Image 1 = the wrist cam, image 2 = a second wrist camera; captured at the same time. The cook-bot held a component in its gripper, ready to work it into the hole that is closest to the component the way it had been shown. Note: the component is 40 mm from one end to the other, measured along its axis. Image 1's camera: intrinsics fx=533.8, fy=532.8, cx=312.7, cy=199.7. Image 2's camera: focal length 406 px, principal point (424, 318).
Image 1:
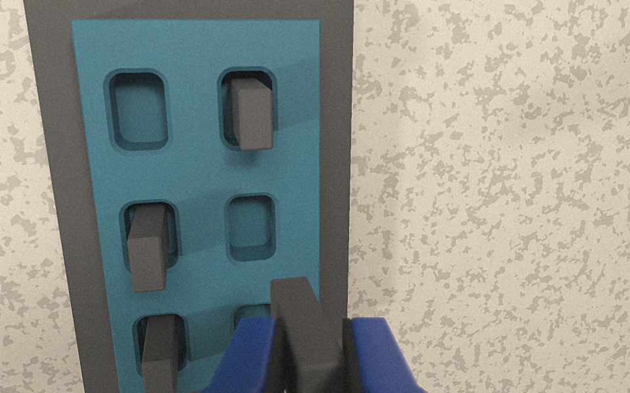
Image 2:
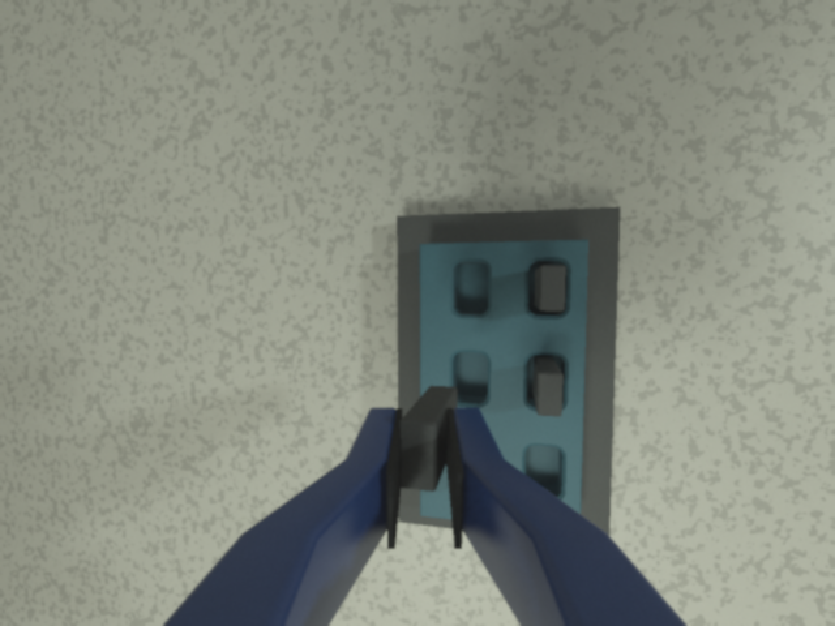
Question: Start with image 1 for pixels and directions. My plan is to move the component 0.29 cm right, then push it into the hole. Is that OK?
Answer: Not yet. That move goes the wrong way. Shift the component 0.29 cm left. Then slide it straight in.
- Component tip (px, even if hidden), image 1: (288, 307)
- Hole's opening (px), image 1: (252, 230)
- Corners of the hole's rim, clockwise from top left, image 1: (227, 198), (275, 195), (277, 260), (230, 264)
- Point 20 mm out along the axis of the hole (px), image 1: (259, 251)
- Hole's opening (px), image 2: (469, 378)
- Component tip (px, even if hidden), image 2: (443, 411)
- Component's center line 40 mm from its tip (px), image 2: (417, 456)
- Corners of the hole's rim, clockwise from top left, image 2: (452, 352), (487, 353), (487, 405), (452, 403)
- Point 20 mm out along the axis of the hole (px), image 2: (465, 388)
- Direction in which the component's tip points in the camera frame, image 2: [0.21, -0.07, 0.97]
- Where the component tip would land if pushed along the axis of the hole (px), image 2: (463, 377)
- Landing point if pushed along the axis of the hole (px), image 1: (261, 231)
